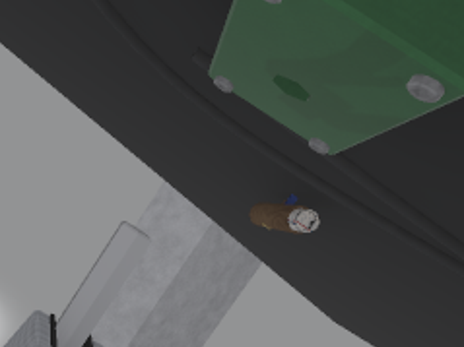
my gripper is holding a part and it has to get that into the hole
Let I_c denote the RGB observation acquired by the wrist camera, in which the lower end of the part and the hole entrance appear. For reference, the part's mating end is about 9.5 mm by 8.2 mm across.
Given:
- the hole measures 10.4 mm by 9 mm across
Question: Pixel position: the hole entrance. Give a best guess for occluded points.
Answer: x=291, y=88
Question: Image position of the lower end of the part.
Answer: x=137, y=229
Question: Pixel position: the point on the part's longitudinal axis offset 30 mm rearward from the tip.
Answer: x=72, y=329
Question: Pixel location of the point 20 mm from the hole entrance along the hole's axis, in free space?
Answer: x=238, y=166
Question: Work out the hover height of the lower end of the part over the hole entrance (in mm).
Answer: 45 mm
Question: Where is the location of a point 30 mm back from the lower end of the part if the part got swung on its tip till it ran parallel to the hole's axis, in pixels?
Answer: x=71, y=330
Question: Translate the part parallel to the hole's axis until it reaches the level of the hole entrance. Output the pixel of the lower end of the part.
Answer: x=246, y=64
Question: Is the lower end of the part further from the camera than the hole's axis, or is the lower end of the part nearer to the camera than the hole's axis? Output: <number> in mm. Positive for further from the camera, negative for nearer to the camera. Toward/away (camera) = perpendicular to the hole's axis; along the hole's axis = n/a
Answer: 3
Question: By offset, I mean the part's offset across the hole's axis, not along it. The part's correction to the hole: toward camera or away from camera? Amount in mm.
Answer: Toward camera, 3 mm.
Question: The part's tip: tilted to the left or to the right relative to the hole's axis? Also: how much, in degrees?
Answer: 0.0 degrees
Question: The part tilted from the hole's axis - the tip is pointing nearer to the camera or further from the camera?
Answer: Nearer
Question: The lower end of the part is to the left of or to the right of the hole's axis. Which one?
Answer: Left
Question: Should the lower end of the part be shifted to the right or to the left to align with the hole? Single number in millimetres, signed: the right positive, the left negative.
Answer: 11
